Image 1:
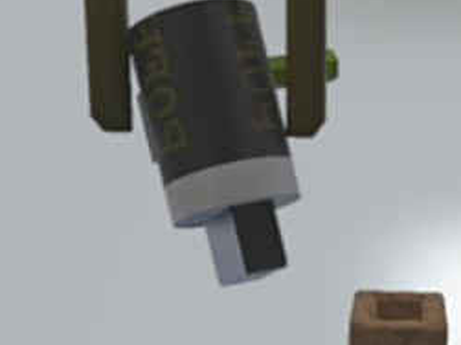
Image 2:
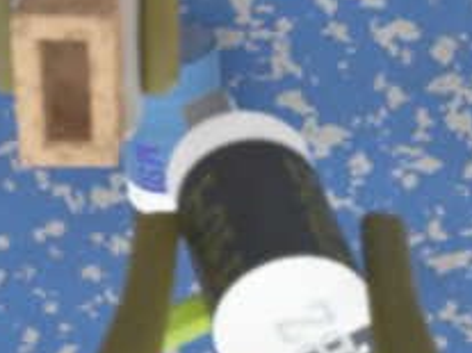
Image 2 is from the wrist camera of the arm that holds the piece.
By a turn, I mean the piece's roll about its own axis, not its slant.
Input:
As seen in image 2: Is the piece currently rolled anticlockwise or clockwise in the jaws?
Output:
Anticlockwise

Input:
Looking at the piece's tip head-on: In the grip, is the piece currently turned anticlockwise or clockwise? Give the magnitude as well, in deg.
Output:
Clockwise, 23.4°
